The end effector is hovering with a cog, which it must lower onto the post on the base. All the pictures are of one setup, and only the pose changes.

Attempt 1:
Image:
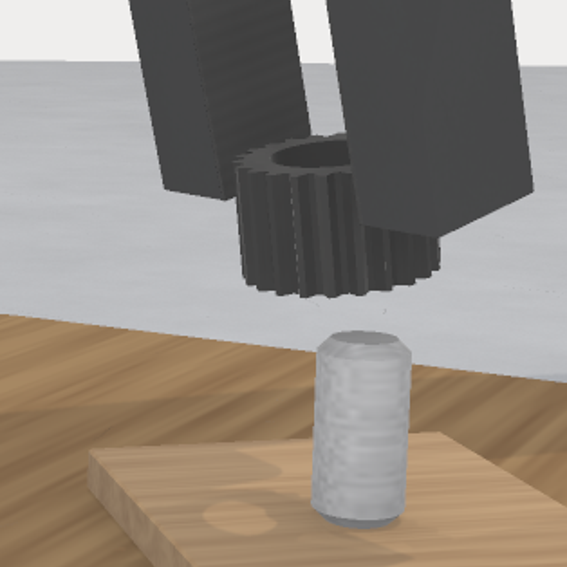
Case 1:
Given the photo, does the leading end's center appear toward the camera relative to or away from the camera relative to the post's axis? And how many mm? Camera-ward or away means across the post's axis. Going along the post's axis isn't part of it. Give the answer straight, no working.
Toward, 3.9 mm
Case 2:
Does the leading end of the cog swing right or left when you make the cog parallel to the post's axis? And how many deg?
Left, 6 deg
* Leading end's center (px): (341, 269)

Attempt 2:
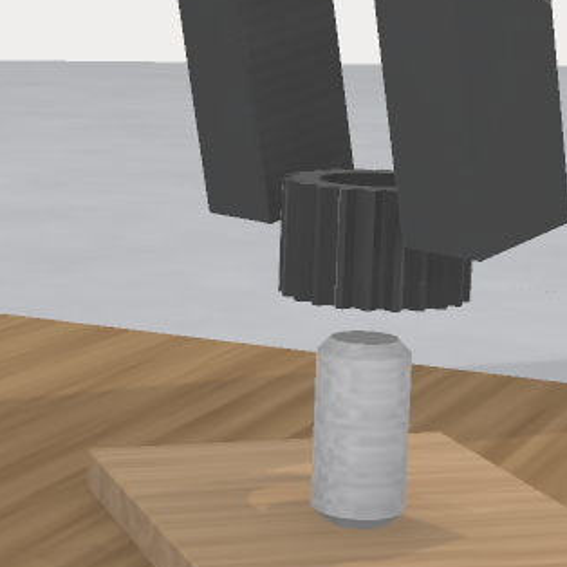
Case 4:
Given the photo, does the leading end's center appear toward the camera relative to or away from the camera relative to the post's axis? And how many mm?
Away, 5.9 mm
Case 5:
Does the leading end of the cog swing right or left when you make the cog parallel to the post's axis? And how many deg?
0 deg
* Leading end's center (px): (373, 294)

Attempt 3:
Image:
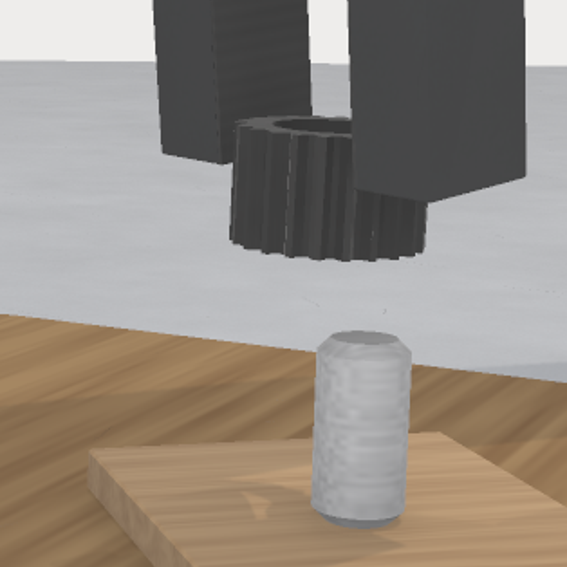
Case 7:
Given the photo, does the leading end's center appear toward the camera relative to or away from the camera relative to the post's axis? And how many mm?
0.0 mm
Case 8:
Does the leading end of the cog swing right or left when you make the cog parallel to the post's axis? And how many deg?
Right, 1 deg
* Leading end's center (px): (326, 243)

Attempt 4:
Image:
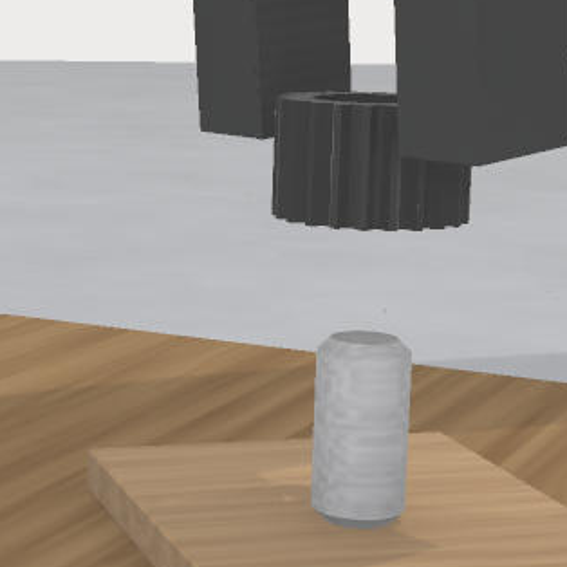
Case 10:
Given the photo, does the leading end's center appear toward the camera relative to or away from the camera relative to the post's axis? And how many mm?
0.0 mm
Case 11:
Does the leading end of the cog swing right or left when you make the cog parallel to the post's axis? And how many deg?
0 deg
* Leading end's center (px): (369, 217)

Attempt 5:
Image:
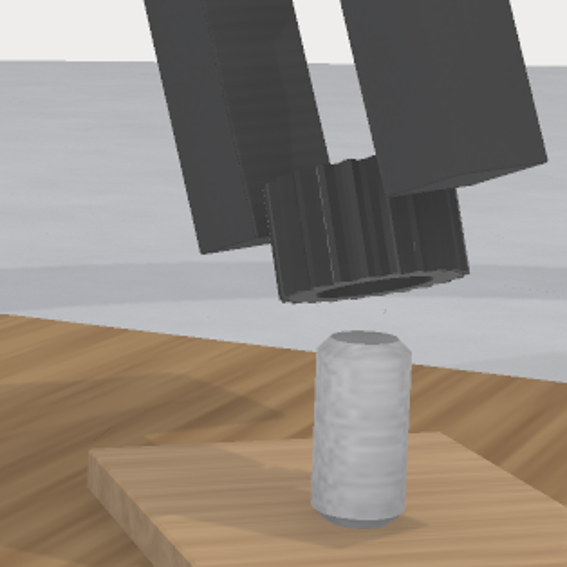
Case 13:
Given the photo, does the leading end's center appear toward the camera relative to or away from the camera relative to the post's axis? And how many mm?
Away, 5.1 mm
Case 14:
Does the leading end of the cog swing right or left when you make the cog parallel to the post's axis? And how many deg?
Left, 11 deg
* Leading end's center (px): (374, 287)

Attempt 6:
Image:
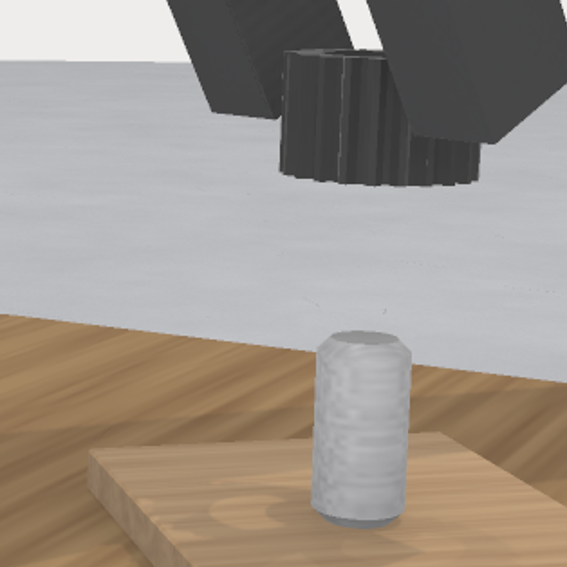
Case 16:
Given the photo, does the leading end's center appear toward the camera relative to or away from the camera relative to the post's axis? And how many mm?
Toward, 1.8 mm
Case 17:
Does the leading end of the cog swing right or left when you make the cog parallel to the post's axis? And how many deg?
0 deg
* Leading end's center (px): (378, 174)

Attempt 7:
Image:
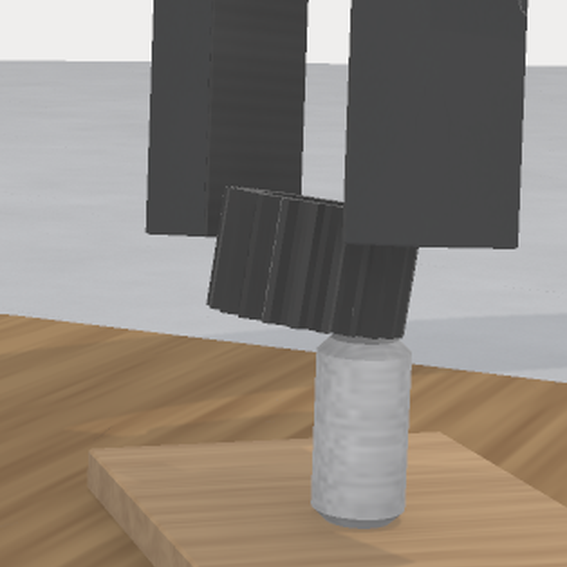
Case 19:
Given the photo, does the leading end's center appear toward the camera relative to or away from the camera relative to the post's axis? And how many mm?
Toward, 8.1 mm
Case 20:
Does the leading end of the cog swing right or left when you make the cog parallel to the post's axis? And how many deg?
Right, 7 deg
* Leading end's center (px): (304, 320)

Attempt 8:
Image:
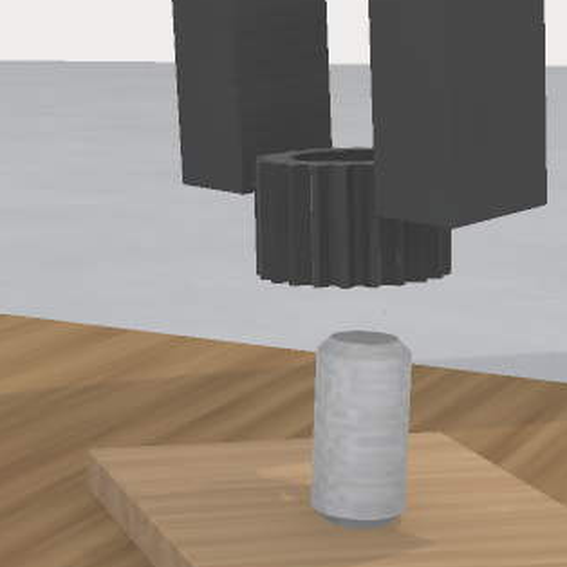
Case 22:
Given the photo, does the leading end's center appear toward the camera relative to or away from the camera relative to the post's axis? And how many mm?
Away, 1.6 mm
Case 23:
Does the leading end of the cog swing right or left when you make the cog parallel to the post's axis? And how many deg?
Left, 3 deg
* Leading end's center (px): (353, 272)
